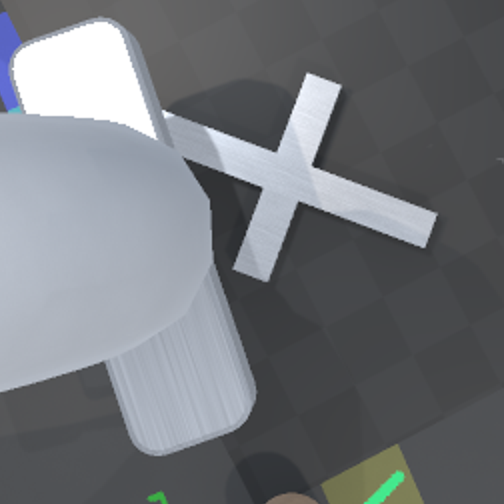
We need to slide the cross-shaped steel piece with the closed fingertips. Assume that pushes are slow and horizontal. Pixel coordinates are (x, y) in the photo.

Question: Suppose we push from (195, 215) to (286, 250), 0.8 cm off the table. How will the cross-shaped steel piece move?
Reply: It slides, and turns counterclockwise by about 30° (seen from above).
